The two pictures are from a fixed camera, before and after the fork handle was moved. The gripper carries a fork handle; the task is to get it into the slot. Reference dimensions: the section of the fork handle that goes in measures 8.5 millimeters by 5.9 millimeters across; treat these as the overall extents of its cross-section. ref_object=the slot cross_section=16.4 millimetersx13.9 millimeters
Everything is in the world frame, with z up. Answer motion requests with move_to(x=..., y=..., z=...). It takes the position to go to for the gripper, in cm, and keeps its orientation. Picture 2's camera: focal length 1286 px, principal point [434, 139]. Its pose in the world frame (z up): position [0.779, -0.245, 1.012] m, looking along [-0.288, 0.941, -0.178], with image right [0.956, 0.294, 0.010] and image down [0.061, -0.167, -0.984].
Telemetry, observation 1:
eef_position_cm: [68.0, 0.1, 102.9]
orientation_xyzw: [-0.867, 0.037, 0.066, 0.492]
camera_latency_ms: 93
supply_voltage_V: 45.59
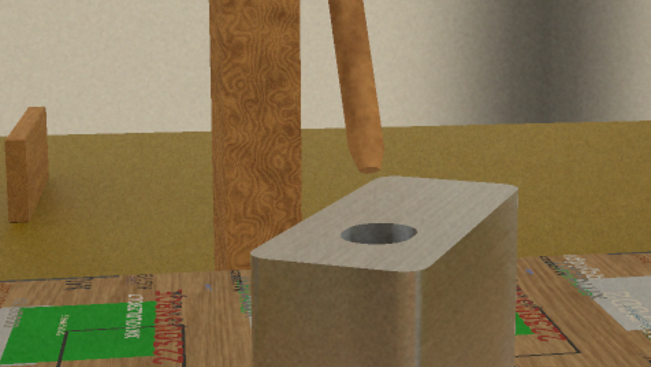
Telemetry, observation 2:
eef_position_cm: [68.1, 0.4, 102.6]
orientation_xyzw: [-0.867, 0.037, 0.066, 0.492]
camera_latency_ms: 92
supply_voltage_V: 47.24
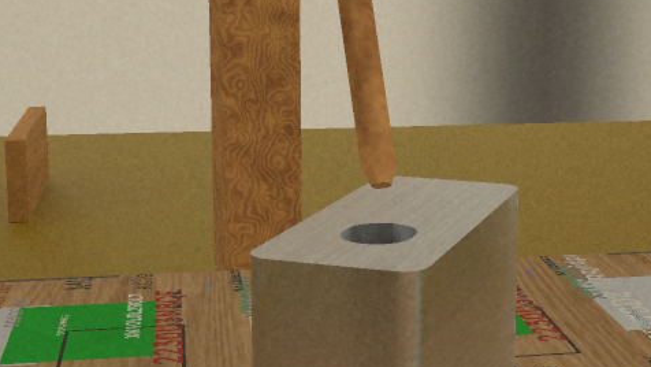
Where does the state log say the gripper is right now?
[68.1, 0.4, 102.6]
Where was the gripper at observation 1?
[68.0, 0.1, 102.9]
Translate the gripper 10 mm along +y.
move_to(x=68.1, y=1.4, z=102.6)
